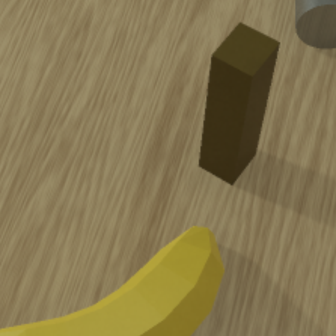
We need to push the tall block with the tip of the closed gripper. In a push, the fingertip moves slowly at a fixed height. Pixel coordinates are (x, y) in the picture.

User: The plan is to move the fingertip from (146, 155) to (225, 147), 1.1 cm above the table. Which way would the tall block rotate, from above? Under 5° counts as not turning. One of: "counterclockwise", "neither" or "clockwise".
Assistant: counterclockwise
